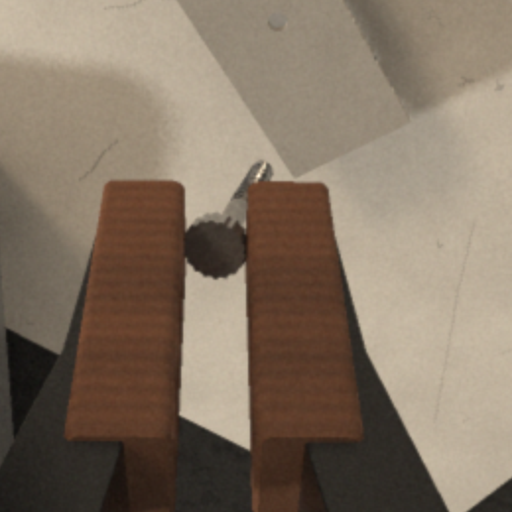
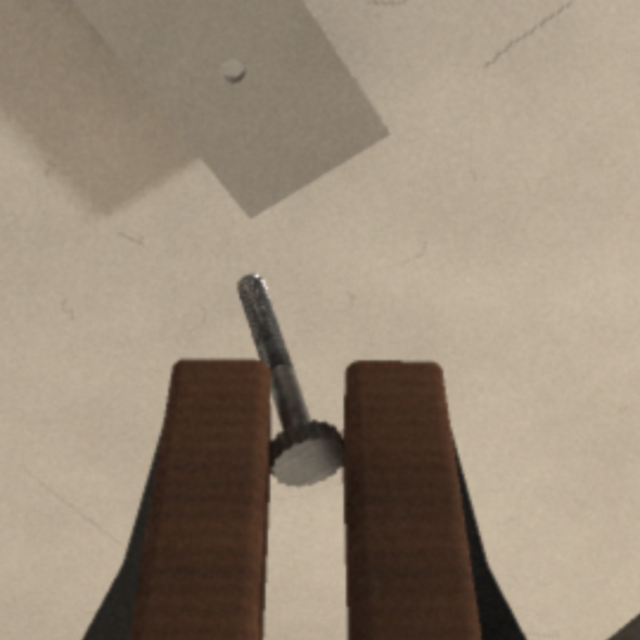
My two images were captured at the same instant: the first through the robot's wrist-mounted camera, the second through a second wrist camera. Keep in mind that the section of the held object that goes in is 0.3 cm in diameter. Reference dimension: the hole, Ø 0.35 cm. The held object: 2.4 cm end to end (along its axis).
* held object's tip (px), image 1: (262,170)
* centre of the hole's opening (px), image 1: (277,22)
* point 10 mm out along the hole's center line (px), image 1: (275,45)
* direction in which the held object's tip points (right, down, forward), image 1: [0.25, -0.45, 0.85]
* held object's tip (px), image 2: (250,283)
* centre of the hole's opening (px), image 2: (232,71)
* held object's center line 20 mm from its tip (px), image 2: (298,430)
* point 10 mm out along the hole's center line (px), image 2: (235,107)
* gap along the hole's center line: 49.0 mm
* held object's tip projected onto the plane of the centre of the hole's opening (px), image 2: (232,67)
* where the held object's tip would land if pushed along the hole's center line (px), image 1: (277,25)
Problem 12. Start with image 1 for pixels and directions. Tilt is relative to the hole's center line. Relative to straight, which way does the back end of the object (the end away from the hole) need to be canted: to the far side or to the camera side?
Far side
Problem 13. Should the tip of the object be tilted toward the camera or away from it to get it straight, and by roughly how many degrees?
Toward the camera, 8°
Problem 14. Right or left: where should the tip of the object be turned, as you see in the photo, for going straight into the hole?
left
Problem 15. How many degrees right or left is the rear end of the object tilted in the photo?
11° left.
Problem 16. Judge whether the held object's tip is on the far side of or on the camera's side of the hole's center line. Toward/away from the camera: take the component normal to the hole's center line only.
far side
